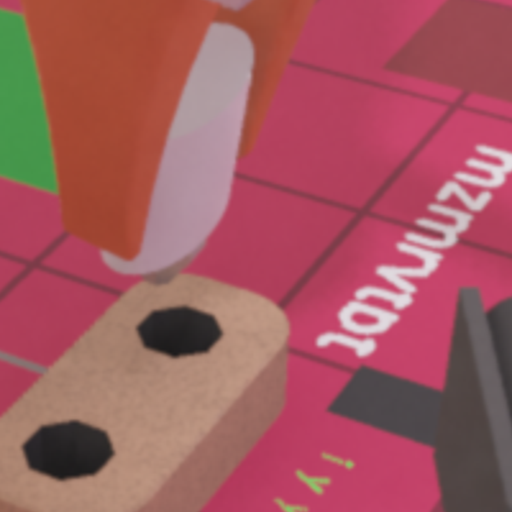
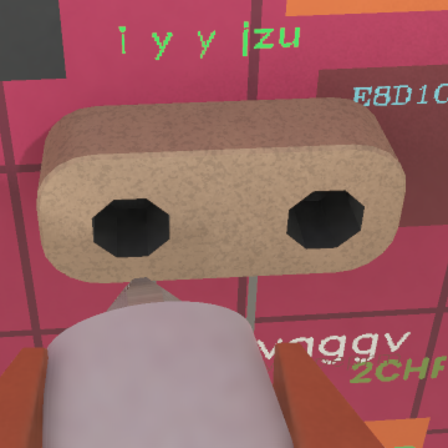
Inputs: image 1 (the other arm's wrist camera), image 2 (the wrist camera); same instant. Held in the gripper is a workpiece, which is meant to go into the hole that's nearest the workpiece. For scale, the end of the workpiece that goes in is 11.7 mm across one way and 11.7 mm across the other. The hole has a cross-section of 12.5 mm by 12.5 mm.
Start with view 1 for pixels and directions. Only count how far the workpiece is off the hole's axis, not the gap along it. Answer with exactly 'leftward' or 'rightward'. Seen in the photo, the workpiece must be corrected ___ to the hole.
rightward
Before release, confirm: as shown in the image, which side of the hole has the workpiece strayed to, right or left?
Left
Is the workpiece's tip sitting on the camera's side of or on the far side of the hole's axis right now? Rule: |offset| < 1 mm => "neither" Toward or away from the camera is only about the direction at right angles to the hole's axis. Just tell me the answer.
neither
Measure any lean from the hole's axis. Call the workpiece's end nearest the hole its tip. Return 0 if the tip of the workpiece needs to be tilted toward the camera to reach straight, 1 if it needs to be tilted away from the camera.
0
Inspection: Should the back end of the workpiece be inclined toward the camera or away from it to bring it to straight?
The back end should be inclined 9° away from the camera.
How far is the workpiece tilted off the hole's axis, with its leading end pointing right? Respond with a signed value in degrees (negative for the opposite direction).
-6
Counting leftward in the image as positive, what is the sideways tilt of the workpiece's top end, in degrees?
-6°
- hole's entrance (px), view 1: (179, 331)
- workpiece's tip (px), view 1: (157, 273)
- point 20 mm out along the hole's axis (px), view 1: (180, 220)
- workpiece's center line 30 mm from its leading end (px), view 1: (180, 116)
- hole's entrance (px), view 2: (131, 228)
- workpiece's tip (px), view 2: (140, 290)
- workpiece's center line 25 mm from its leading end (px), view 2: (162, 420)
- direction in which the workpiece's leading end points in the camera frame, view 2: [-0.14, -0.35, 0.93]
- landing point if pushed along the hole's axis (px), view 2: (139, 243)
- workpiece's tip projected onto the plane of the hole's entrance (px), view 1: (156, 329)
